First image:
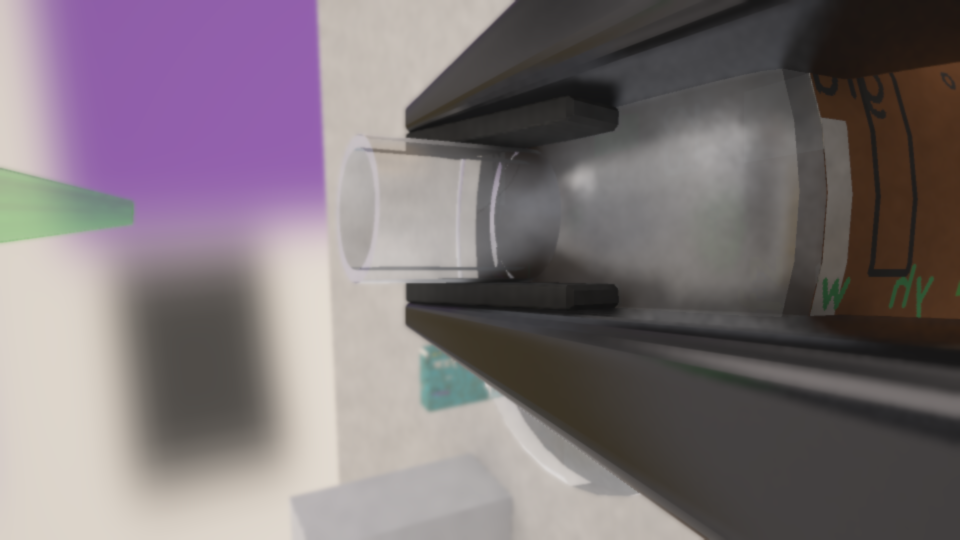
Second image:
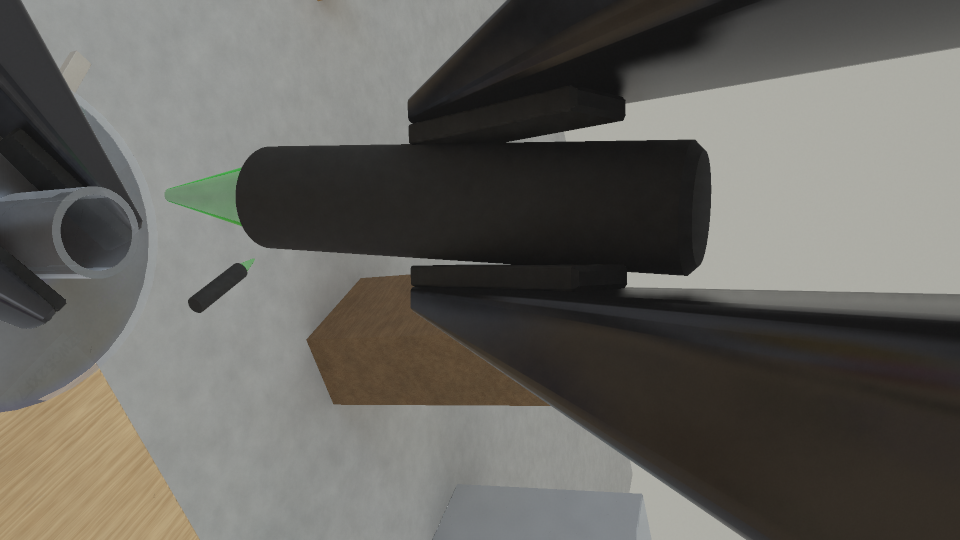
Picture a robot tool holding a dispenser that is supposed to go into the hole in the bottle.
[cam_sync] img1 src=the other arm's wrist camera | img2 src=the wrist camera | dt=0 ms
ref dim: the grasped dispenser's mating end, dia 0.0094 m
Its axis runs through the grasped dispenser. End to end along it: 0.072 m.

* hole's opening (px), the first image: (355, 209)
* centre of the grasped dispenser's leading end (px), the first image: (133, 212)
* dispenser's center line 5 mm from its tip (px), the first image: (59, 208)
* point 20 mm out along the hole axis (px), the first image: (124, 199)
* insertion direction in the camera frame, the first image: [0.89, 0.00, 0.45]
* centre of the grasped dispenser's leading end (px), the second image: (170, 195)
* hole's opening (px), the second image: (98, 232)
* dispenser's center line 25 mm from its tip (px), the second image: (311, 198)
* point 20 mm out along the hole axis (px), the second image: (187, 228)
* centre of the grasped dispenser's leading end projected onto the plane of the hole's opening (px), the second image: (83, 201)
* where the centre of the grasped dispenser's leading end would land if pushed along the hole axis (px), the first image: (371, 220)

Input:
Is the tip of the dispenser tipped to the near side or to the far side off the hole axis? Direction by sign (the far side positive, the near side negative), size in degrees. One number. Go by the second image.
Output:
-1

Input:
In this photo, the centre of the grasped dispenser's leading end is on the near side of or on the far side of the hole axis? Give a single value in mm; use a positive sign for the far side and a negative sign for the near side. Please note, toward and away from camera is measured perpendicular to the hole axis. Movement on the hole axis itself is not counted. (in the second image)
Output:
-1.8

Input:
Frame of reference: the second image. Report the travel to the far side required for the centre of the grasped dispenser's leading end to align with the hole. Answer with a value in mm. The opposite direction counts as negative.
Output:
1.8

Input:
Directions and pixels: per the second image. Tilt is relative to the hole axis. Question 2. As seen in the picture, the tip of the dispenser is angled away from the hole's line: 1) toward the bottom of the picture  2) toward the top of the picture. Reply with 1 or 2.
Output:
2

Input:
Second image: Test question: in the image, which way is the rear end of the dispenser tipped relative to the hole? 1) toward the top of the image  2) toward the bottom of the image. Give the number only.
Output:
2
